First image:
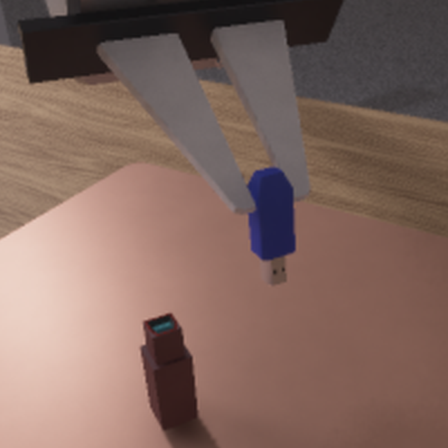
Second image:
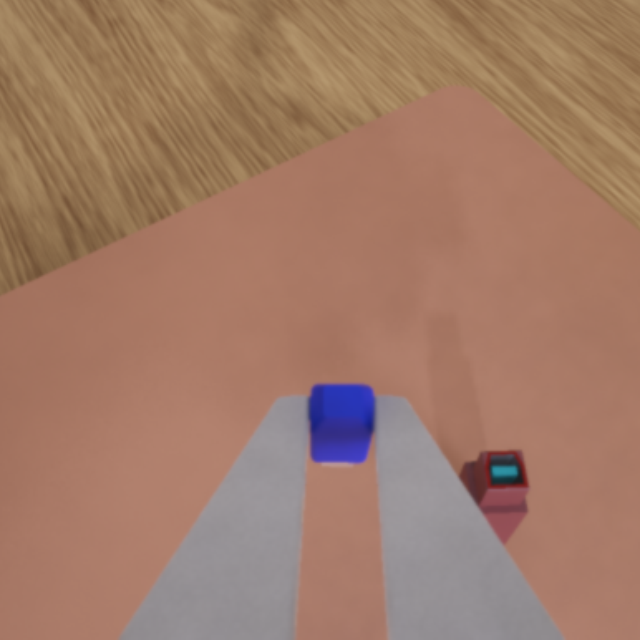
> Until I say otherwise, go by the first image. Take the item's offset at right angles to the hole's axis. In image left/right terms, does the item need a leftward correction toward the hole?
Yes
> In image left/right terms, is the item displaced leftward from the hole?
No
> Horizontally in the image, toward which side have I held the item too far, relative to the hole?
The right.
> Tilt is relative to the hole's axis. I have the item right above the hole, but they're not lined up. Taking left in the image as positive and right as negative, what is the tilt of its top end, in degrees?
3.4°
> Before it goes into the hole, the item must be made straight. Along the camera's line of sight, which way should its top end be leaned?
Toward the camera
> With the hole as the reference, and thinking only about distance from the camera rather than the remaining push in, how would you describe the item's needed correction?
Closer to the camera
